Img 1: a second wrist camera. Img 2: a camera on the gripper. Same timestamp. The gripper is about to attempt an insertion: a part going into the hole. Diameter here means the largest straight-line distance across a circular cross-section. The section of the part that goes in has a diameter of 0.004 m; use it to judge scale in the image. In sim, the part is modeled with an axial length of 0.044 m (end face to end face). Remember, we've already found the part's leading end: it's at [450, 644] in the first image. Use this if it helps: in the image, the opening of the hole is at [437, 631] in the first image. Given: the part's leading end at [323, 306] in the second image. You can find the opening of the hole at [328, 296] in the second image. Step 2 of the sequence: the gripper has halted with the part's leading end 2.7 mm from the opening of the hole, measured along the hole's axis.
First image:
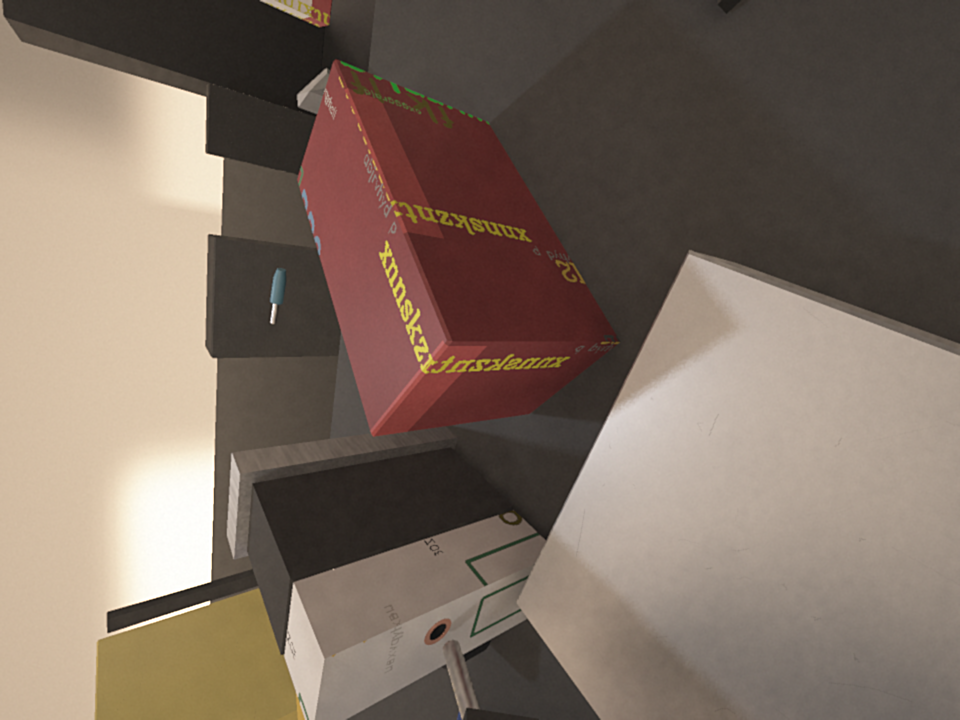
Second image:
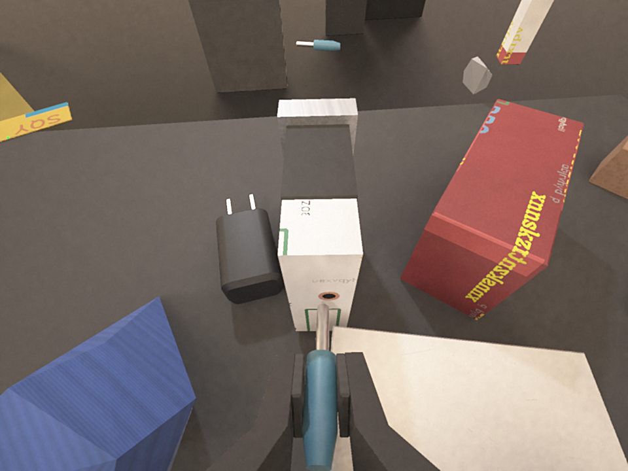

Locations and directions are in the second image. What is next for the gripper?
Tilt the part's back end 2° right and 16° farther from the camera, pivoting on its leading end. Move the part 2.0 mm right and 2.0 mm closer to the camera. Then push it straight in.
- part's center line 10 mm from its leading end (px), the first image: [463, 689]
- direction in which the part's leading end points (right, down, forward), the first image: [-0.34, -0.41, 0.84]
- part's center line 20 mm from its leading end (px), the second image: [321, 364]
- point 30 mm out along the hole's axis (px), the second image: [332, 398]
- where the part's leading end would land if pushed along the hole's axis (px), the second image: [323, 298]
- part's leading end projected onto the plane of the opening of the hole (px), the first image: [443, 634]

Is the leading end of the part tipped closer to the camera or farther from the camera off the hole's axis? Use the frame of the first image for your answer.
farther

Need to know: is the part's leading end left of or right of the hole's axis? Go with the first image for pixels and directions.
right

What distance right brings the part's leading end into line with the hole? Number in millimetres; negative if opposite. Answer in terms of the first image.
-0.7
